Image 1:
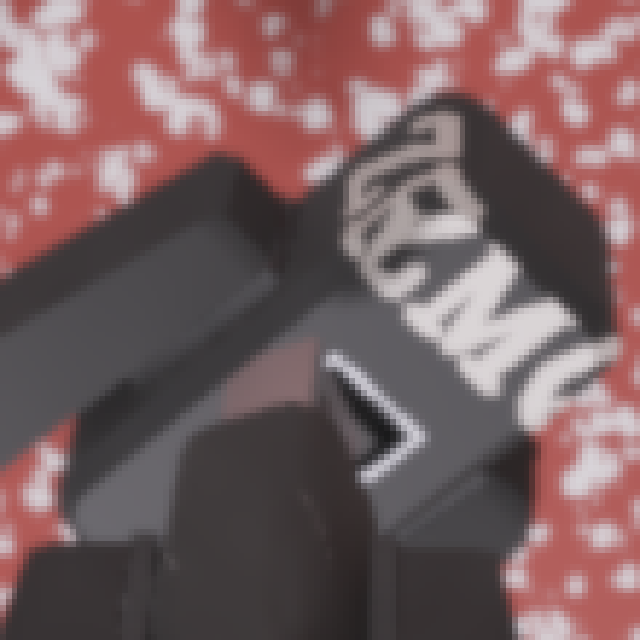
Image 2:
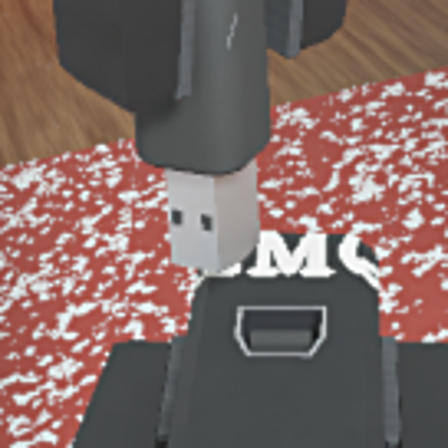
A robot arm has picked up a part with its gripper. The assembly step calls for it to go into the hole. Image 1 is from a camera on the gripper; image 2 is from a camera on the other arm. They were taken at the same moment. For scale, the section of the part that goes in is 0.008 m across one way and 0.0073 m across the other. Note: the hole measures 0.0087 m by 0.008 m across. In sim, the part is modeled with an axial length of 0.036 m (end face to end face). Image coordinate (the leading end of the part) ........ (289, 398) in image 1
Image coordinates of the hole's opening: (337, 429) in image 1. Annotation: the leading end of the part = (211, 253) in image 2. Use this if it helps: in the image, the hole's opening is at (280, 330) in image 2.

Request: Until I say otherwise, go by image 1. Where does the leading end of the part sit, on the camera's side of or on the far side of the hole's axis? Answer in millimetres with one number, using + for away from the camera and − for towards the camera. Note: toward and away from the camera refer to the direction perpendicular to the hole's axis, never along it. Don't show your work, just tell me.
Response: -7.1
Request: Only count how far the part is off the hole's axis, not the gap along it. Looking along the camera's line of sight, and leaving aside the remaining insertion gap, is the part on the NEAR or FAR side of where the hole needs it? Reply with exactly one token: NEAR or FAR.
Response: NEAR
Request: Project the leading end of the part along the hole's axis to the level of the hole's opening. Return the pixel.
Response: (297, 341)
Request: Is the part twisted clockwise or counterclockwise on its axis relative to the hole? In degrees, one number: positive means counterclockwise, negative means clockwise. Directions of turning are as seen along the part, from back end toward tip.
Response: -23
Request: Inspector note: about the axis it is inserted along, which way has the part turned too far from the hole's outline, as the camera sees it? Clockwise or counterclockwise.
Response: clockwise
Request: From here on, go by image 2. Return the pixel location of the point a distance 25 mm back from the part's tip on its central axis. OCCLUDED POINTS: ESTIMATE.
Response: (197, 32)
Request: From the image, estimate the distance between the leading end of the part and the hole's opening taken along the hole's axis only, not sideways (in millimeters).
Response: 7.4 mm
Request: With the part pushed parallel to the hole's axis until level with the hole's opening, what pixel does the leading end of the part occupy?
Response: (213, 313)
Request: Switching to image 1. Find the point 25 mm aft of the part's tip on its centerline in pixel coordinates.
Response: (264, 605)
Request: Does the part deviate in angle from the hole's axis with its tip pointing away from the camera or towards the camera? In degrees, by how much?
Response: away, 4 degrees
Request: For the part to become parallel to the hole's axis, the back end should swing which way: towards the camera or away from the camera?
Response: away
